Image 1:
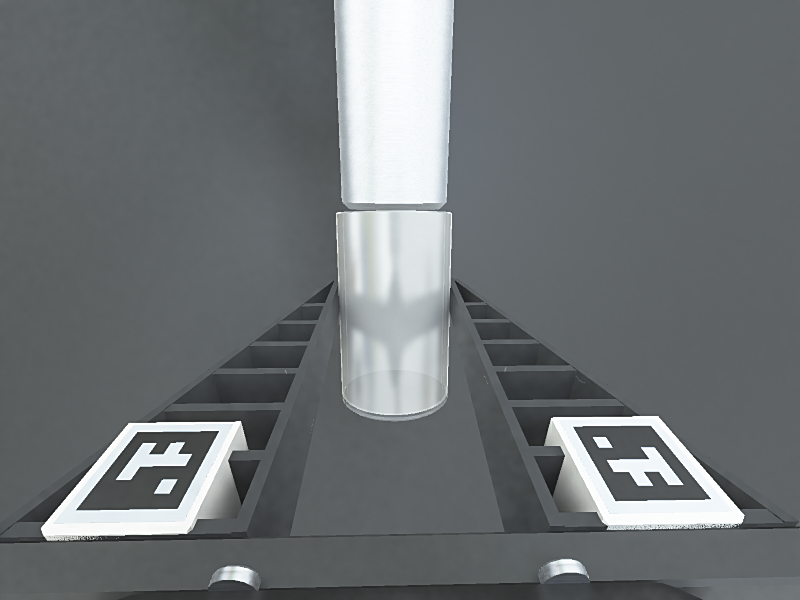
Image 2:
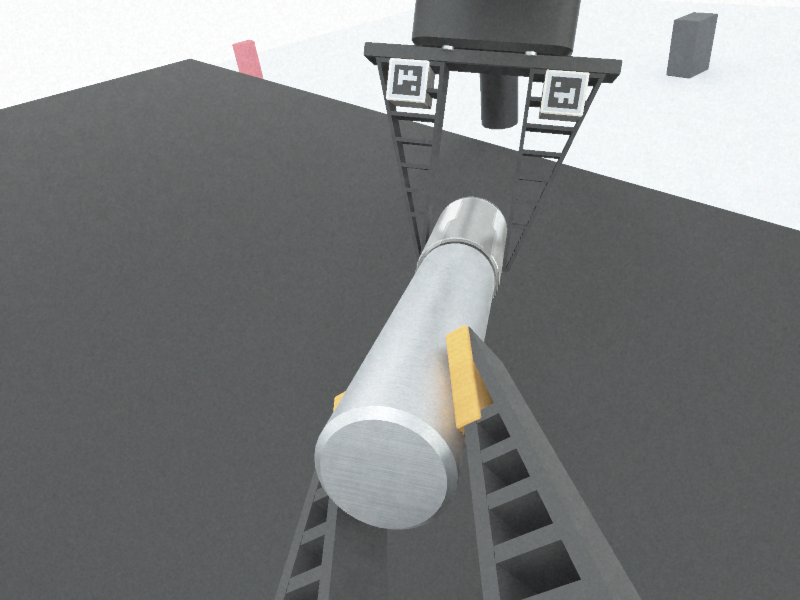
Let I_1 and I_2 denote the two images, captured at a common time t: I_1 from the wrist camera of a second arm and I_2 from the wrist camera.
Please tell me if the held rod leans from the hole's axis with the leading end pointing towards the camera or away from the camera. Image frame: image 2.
away
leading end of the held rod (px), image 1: (394, 208)
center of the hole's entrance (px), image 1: (394, 212)
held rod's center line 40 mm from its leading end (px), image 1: (394, 60)
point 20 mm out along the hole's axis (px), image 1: (393, 143)
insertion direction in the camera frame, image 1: [0.00, 0.98, 0.20]
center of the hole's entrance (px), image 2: (456, 277)
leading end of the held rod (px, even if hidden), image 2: (456, 279)
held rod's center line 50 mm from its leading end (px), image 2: (438, 326)
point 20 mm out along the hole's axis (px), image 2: (450, 298)
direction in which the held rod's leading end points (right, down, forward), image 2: [0.21, -0.35, 0.91]
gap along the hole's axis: 1.3 mm
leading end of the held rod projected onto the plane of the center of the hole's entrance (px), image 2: (456, 277)
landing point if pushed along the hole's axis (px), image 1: (394, 212)
